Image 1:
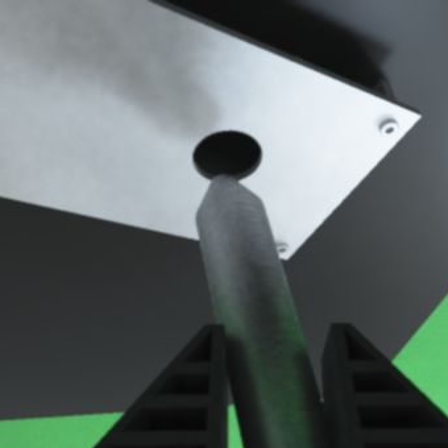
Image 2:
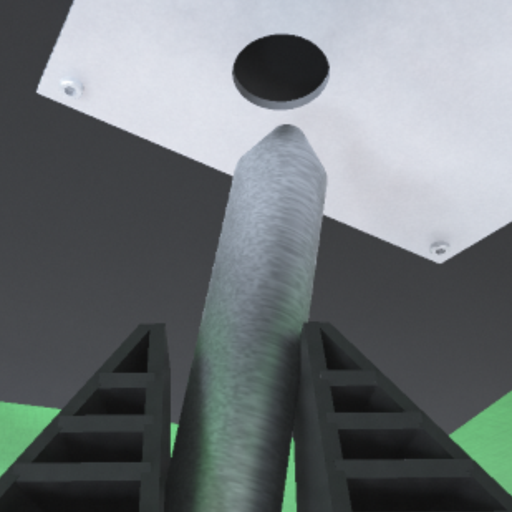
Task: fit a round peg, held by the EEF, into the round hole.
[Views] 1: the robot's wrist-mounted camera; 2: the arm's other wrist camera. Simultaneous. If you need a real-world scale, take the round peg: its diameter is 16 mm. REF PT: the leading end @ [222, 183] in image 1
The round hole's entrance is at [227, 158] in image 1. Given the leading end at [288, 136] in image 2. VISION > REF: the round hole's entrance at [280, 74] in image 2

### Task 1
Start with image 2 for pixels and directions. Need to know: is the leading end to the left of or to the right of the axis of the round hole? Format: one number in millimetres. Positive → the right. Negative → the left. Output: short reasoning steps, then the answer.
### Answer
Leading end at [288, 136], round hole at [280, 74]
Gap along the axis ≈ 11.5 mm
Pushed straight in, it lands at [289, 89]
Its miss has a component of 10.1 px to the right
Scale that way ≈ 5.46 px/mm
Offset = 10.1 / 5.46 = 1.8 mm
Answer: 1.8
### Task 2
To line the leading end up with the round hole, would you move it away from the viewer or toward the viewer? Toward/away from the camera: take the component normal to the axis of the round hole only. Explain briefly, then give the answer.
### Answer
Image 2: leading end at [288, 136], round hole at [280, 74]
Image 1: leading end at [222, 183], round hole at [227, 158]
Let g be the gap along the axis, d the offset away from image 2's camera, and s the offset to the right in image 2
s ≈ 1.8 mm
In image 2 it looks 10.4 mm out along the axis: 0.67 g + 0.74 d - 0.01 s = 10.4
In image 1 it looks 5.5 mm out along the axis: 0.7 g - 0.71 d + 0.02 s = 5.5
Solving: g = 11.5 mm, d = 3.7 mm
Answer: Toward
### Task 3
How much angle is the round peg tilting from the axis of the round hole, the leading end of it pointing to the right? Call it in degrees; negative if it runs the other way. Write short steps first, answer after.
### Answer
Leading end at [288, 136]
50 mm back along its center line: [241, 393]
If it were straight, that would be at [277, 397]
The difference has a component of 35.7 px to the left
At about 6.96 px/mm, that's 35.7 / 6.96 = 5.1 mm
Its tail end leans asin(5.1 / 50) = 6° that way, so its leading end points to the right
Answer: 6
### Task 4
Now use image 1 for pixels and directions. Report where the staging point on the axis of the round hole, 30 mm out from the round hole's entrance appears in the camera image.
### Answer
[239, 256]
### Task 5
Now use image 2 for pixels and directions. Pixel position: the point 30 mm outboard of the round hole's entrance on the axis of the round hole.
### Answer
[273, 206]
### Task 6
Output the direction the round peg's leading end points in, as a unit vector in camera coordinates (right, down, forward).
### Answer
[0.19, -0.86, 0.47]
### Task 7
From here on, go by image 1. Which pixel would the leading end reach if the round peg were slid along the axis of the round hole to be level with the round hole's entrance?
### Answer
[218, 148]
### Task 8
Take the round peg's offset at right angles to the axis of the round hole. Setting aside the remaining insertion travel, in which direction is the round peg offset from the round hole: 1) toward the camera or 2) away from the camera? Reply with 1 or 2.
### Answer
1
